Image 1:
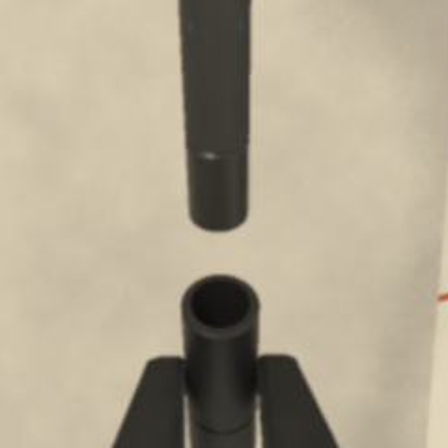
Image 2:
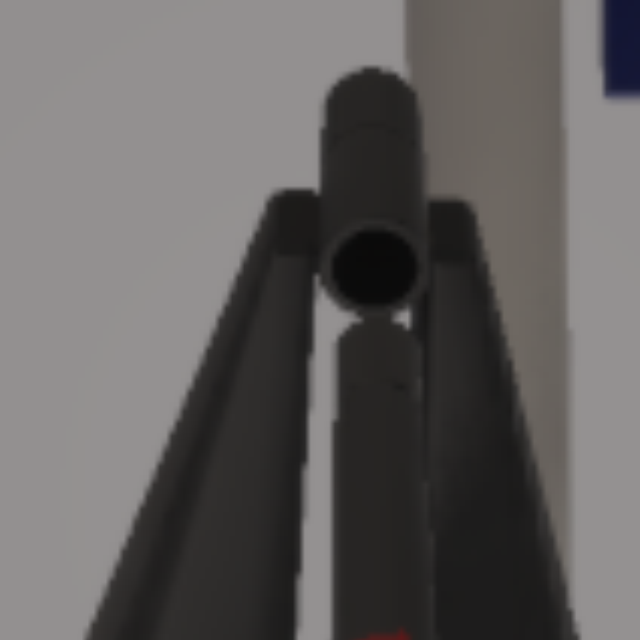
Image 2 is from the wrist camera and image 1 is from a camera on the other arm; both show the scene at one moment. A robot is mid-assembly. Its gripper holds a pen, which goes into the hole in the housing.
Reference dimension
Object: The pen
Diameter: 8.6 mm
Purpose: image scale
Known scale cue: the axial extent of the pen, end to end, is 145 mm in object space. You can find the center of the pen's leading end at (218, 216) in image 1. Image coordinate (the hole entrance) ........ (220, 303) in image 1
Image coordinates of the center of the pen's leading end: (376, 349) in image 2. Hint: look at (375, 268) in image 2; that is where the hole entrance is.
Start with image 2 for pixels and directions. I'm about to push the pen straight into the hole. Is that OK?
Yes. It's lined up and straight, so push it straight in.
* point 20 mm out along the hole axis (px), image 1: (218, 205)
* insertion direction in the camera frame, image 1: [0.02, 0.87, 0.50]
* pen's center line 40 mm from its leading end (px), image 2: (382, 578)
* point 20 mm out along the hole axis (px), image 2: (377, 358)
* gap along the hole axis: 18.0 mm
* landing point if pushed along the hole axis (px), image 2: (375, 268)
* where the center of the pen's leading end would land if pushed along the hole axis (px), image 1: (220, 303)
